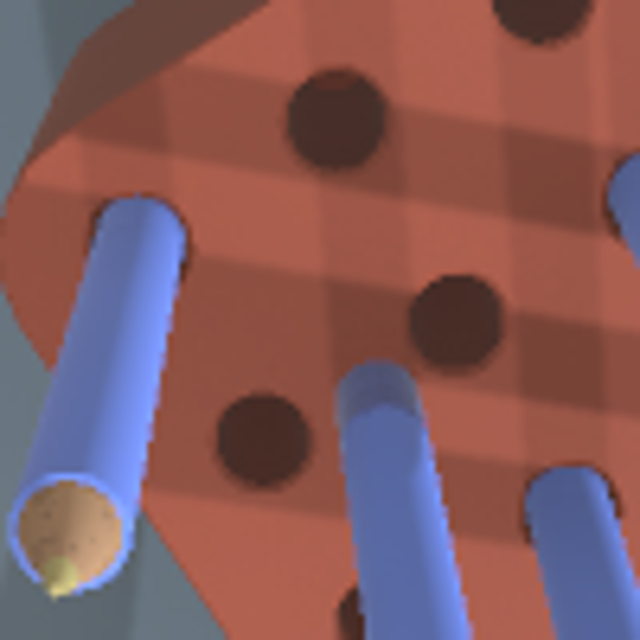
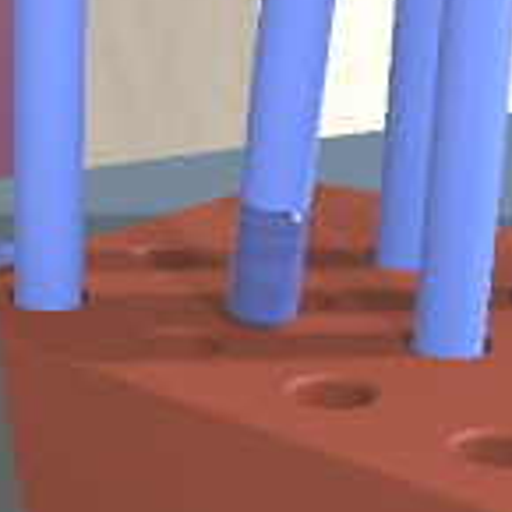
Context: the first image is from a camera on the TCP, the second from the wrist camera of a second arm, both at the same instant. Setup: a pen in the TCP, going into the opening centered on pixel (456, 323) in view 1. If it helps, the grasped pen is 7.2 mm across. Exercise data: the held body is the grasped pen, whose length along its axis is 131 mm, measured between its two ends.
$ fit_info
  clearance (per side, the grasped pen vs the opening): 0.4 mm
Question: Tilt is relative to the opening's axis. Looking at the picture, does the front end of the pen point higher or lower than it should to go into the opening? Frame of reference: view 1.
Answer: higher
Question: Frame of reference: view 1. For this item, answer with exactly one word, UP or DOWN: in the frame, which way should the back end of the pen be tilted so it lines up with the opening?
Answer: UP
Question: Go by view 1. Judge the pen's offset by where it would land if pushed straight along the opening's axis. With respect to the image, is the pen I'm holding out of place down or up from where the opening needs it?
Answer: down
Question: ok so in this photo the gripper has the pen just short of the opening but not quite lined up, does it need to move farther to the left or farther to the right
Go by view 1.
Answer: farther to the right
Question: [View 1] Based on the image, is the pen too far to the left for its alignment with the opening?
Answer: Yes
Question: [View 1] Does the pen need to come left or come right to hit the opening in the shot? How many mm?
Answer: Right, 6.7 mm
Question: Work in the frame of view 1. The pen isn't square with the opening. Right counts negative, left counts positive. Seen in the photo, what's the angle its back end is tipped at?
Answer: -2°
